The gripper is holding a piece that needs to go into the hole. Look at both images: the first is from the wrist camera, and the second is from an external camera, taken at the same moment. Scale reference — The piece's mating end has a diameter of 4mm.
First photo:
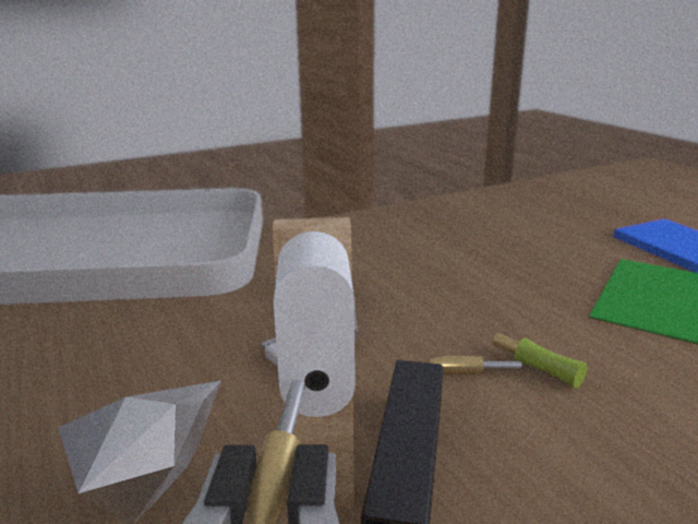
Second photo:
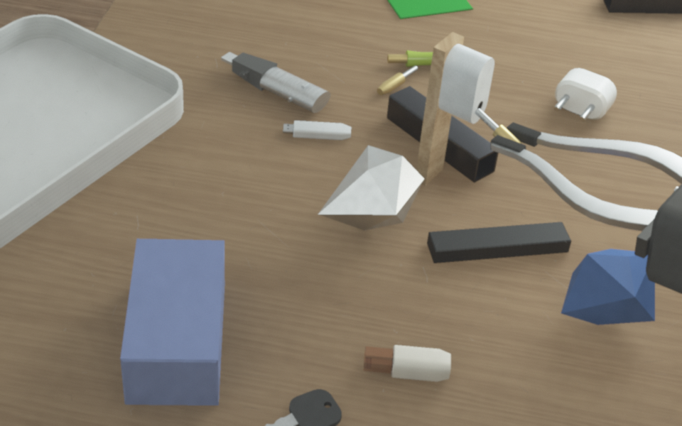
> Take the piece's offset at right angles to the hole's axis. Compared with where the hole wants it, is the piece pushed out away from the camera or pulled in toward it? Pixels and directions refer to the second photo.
Pulled in
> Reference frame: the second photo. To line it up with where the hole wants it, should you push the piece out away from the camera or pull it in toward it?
Push out
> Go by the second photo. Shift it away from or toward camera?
Away
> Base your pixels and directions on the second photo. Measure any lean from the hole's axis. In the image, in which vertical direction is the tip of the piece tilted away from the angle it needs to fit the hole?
Up
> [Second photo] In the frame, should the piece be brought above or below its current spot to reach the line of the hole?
Above
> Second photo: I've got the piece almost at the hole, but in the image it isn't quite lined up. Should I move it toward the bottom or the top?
top
